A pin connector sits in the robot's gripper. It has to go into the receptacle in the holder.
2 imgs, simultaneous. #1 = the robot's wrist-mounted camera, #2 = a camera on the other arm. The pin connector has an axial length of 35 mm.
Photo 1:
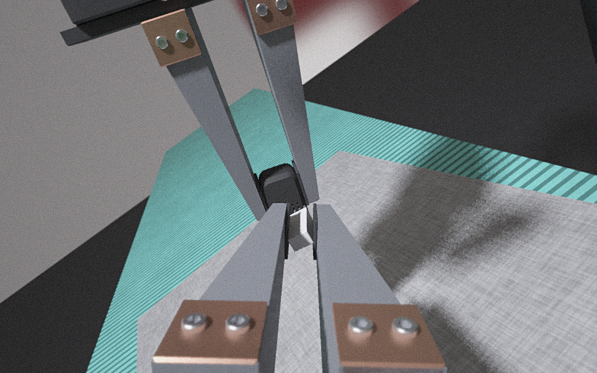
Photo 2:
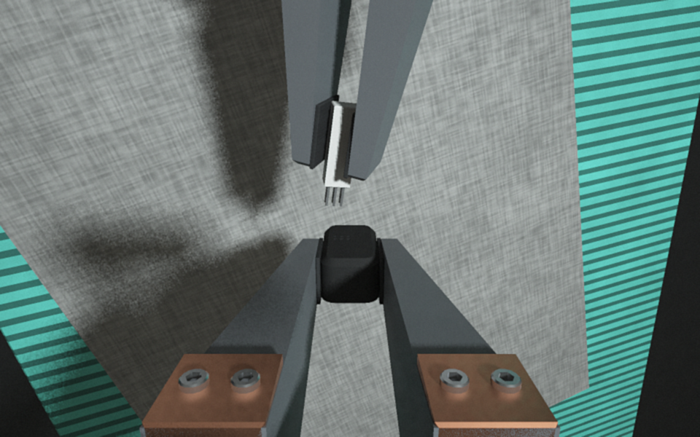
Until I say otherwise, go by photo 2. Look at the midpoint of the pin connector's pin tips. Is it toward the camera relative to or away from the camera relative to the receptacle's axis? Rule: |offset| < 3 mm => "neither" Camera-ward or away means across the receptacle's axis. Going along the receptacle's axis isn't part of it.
toward
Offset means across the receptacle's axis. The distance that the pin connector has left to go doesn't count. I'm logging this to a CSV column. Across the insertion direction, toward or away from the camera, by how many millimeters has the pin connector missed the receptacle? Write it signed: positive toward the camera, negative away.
4
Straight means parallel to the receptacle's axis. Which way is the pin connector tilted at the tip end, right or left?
Left
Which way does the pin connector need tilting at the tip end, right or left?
Right
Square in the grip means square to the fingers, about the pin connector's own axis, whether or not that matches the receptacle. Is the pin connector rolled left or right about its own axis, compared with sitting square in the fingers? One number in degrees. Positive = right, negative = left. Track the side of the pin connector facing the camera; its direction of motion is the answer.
+29.3
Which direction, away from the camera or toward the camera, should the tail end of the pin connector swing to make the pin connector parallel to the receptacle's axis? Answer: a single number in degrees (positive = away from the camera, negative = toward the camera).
+8.5
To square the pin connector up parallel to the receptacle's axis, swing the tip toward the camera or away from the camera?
toward
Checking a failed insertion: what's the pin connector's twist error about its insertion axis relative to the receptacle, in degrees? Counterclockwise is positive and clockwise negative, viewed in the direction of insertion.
11.2°
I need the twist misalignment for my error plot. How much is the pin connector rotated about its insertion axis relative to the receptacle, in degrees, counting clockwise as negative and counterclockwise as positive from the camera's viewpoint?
11.2°
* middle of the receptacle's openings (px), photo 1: (293, 207)
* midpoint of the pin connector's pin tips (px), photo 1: (301, 210)
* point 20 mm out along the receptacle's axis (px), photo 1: (299, 224)
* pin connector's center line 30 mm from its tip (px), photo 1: (300, 236)
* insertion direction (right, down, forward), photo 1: [-0.16, -0.37, 0.91]
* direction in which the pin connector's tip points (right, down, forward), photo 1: [0.01, -0.29, 0.96]
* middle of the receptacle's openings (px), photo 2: (341, 237)
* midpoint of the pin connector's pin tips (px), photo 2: (333, 203)
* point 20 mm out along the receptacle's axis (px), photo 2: (341, 185)
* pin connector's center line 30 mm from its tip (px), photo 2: (344, 120)
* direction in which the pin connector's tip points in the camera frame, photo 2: [-0.14, 0.87, 0.48]
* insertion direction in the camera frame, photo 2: [0.00, 0.94, 0.35]
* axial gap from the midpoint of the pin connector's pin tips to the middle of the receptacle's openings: 15 mm
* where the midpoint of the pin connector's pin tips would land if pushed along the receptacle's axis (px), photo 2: (333, 242)
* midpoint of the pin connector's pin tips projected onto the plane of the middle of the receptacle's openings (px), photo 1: (296, 198)
